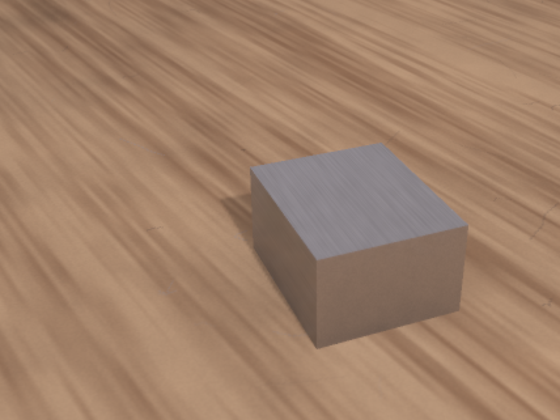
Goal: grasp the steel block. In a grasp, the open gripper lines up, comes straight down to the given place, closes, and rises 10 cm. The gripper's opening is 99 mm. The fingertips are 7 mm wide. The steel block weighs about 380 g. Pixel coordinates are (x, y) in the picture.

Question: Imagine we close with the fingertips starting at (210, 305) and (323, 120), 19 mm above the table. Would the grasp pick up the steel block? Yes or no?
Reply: No
